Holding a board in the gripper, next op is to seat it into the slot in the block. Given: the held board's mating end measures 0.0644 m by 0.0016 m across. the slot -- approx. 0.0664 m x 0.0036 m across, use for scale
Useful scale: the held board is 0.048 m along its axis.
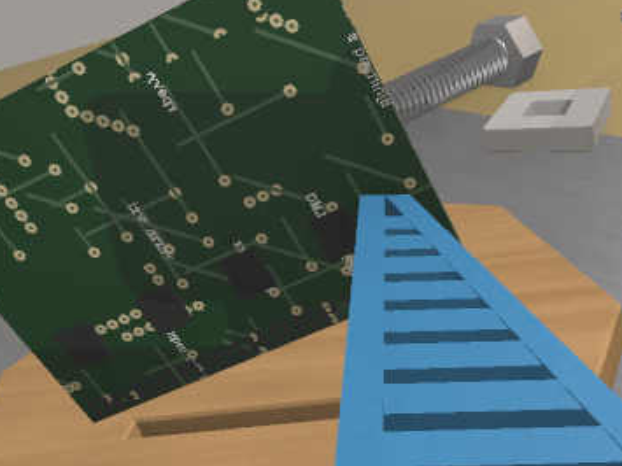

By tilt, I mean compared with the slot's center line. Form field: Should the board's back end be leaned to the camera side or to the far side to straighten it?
The back end should be leaned 6° to the camera side.
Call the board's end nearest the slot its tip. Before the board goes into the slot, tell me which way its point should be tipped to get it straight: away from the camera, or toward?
Away
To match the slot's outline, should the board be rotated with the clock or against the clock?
with
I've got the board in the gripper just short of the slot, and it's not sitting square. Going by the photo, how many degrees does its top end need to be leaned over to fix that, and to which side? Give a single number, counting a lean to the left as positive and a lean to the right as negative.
-13°
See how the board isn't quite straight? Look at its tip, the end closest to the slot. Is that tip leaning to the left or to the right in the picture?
Right
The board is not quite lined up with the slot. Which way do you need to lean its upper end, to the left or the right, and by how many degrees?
To the right, 13°
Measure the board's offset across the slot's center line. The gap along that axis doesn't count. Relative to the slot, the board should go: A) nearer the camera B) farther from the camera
A
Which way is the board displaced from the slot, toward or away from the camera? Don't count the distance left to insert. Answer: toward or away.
away
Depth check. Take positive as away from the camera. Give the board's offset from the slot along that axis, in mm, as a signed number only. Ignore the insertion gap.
+2
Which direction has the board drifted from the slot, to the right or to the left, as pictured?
It has drifted to the left.
